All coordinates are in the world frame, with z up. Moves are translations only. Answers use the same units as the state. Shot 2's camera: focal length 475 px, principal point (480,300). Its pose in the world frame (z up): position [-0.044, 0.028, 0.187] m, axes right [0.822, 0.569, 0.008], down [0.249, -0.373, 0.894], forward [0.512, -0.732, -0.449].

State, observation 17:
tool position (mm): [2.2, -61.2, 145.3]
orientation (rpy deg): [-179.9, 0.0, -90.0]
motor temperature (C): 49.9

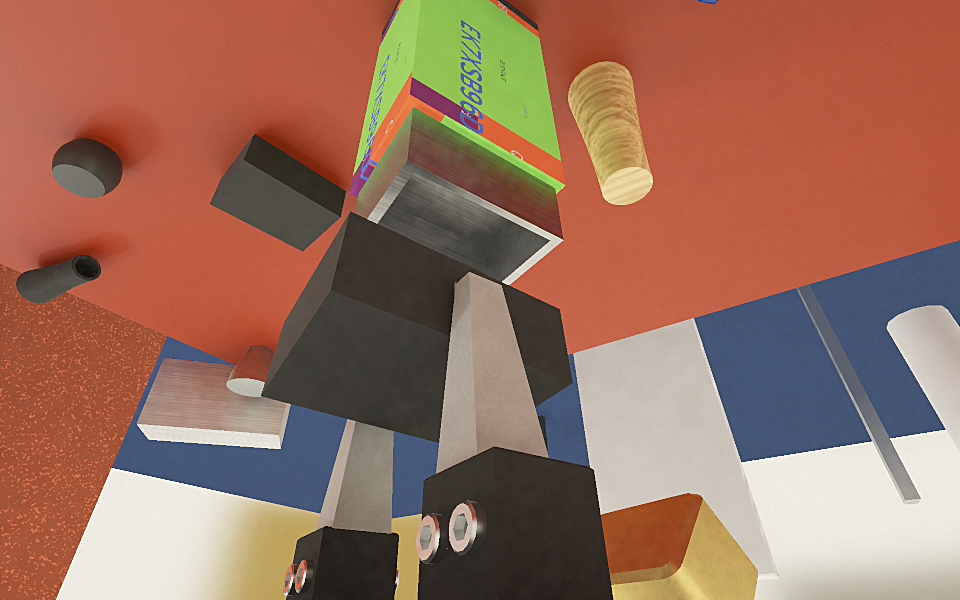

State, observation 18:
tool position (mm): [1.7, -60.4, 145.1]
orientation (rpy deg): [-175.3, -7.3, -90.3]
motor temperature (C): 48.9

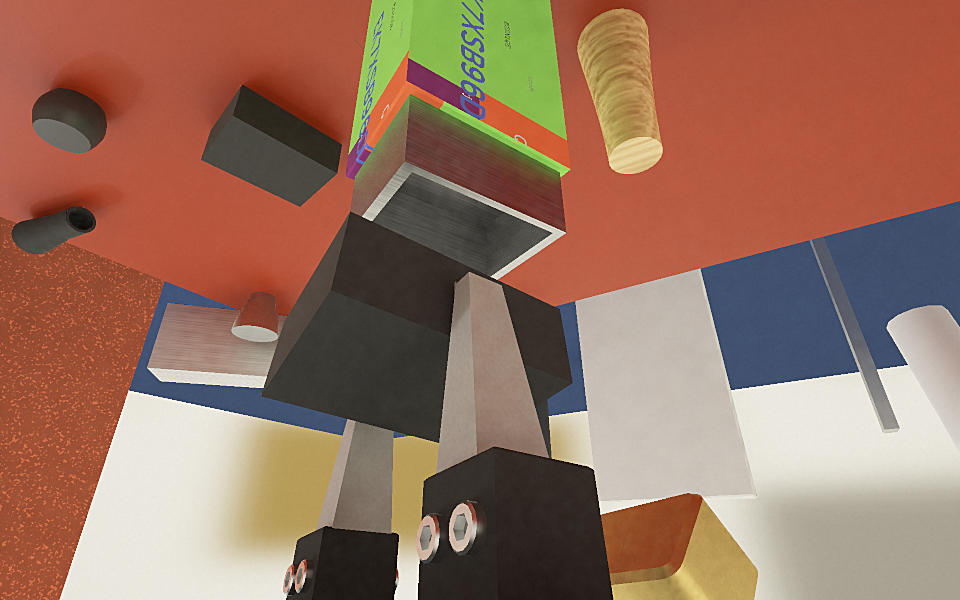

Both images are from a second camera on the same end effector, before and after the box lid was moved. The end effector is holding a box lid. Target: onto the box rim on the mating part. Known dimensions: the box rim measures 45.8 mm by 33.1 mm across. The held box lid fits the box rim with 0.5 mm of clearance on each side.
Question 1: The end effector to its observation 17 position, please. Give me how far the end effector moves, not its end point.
[0.5, -0.8, 0.2]
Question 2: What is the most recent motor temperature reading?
48.9 C
